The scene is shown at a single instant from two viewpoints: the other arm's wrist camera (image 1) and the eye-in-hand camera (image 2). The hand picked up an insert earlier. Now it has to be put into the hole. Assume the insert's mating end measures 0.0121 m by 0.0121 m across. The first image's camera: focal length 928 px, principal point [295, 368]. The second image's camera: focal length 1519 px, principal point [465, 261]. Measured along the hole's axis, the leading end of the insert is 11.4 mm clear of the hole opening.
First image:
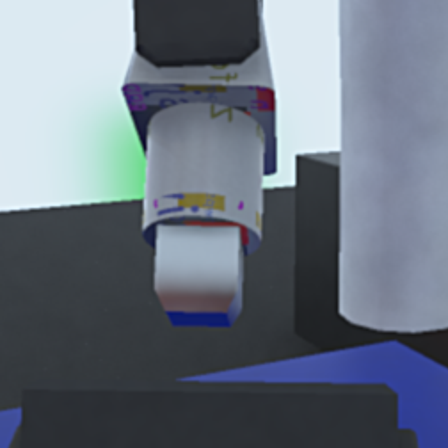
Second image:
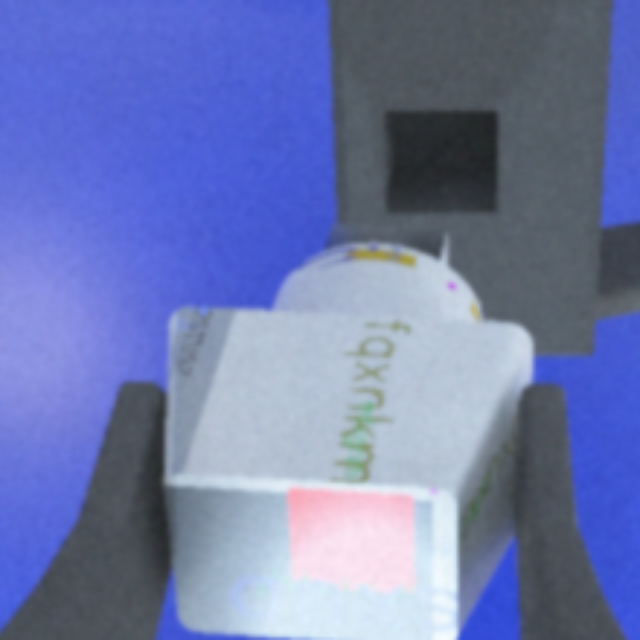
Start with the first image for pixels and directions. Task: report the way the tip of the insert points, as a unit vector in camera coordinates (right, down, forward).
[-0.02, 0.98, -0.19]
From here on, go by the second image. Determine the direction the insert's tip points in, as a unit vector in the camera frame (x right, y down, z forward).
[0.09, -0.47, 0.88]
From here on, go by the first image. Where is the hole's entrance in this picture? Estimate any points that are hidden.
[239, 392]
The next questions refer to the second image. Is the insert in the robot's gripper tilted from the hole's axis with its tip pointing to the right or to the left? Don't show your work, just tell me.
right
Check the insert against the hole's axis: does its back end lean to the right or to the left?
left
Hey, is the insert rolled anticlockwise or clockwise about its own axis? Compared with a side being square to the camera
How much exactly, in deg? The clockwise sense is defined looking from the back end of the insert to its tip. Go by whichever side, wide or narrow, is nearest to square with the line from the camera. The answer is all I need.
anticlockwise, 14°
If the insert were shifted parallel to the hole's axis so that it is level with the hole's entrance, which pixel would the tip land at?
[398, 216]
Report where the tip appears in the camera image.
[394, 264]
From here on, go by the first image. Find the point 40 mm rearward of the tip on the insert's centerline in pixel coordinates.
[209, 76]
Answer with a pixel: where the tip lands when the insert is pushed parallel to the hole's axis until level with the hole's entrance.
[196, 394]
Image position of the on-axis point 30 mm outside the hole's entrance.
[243, 190]
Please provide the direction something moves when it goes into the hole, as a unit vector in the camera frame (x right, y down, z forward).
[-0.01, 0.99, -0.11]
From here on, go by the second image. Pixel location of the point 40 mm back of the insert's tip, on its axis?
[333, 488]
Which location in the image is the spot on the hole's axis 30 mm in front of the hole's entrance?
[436, 297]
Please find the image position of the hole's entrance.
[441, 163]
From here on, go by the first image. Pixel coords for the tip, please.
[198, 319]
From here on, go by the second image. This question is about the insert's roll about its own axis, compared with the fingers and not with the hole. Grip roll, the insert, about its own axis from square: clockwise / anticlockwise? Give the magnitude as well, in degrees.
0°
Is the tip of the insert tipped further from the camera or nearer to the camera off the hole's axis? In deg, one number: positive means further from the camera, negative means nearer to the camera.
0
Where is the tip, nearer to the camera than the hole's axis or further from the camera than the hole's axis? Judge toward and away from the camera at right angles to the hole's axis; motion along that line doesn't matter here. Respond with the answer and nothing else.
further
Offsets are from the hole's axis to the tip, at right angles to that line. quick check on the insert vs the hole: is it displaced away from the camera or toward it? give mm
away from the camera, 7 mm
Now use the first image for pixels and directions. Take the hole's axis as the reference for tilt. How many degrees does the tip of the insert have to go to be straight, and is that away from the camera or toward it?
5°, away from the camera
